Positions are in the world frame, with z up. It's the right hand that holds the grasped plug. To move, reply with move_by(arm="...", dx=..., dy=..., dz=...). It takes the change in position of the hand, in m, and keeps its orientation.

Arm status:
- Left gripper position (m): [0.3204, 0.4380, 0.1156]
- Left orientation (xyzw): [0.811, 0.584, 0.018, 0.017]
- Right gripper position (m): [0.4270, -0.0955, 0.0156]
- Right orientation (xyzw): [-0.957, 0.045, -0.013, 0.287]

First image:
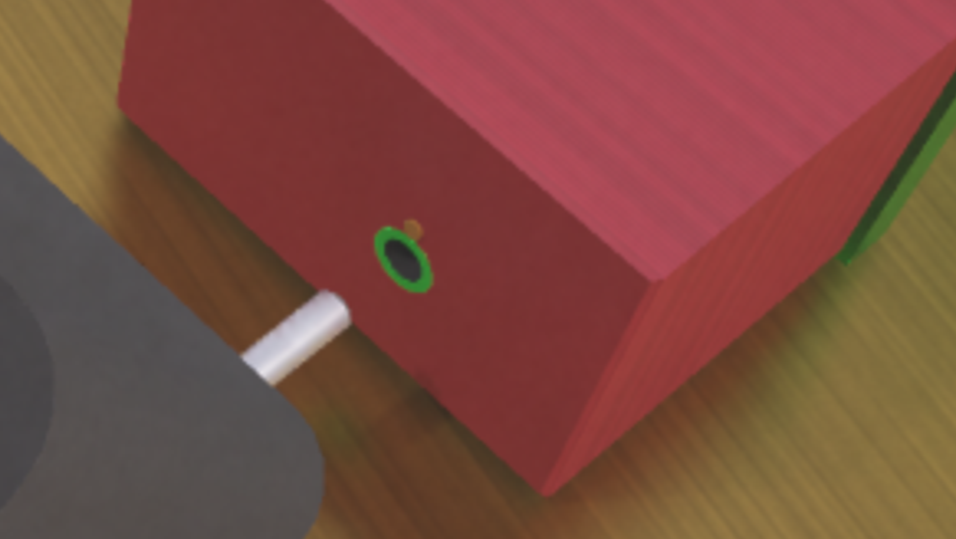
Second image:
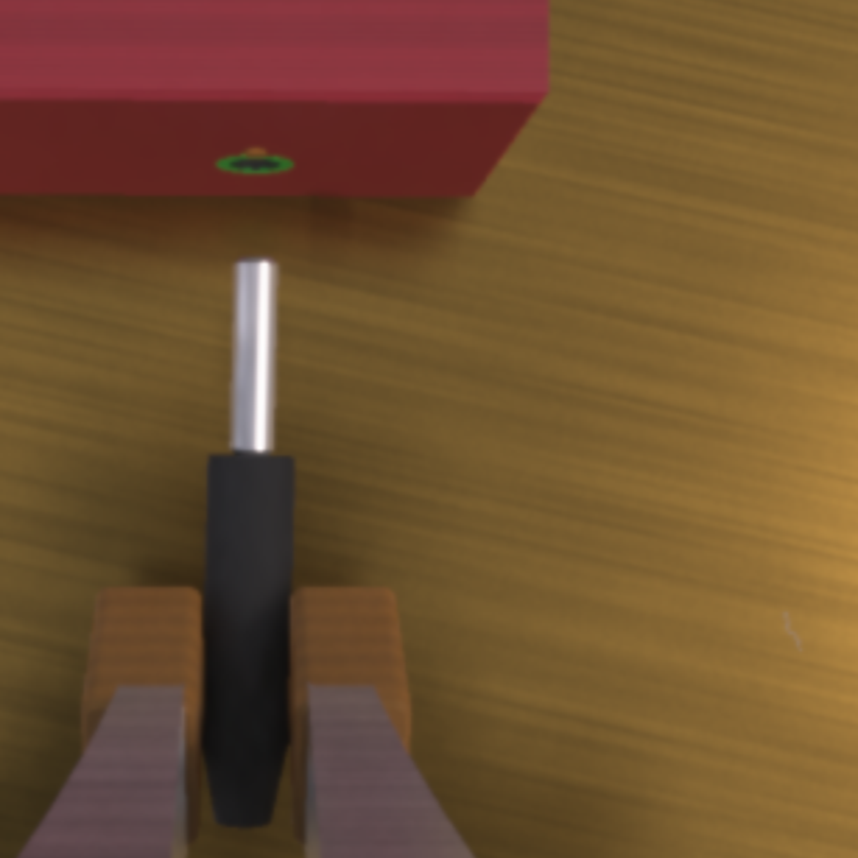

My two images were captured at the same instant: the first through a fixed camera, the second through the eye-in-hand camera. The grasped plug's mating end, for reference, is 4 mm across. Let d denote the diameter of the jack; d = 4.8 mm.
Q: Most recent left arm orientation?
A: [0.811, 0.584, 0.018, 0.017]
